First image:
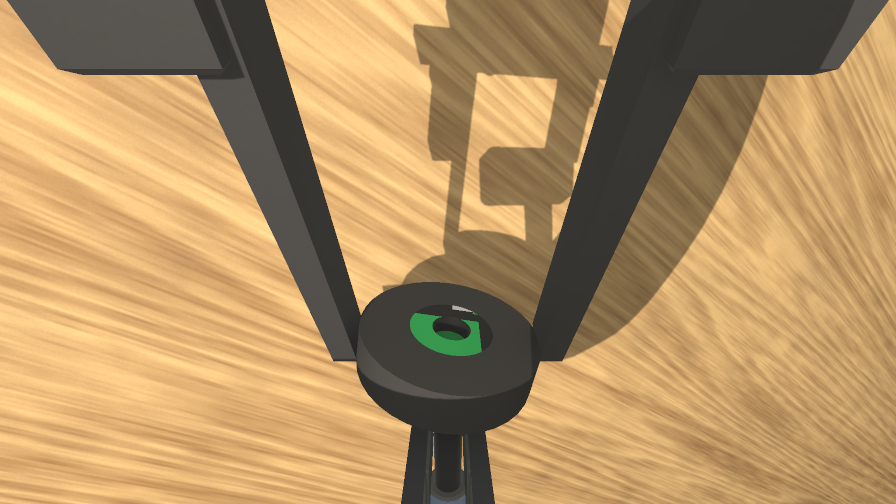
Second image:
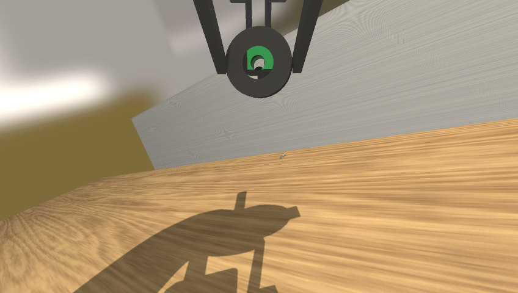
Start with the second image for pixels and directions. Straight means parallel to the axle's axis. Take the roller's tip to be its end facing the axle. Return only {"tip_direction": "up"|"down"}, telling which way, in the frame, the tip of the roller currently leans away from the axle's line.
{"tip_direction": "down"}

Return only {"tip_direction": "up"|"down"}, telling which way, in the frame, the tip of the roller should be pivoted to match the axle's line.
{"tip_direction": "up"}

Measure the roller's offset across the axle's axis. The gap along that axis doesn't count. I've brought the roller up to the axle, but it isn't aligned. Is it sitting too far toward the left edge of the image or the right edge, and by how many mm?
The right edge, 1 mm

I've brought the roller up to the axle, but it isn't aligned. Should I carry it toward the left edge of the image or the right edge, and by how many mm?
The left edge, 1 mm

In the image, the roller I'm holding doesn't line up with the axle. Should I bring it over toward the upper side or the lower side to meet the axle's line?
lower

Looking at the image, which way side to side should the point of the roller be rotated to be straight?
Left

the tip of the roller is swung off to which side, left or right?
right

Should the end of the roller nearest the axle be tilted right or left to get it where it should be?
left
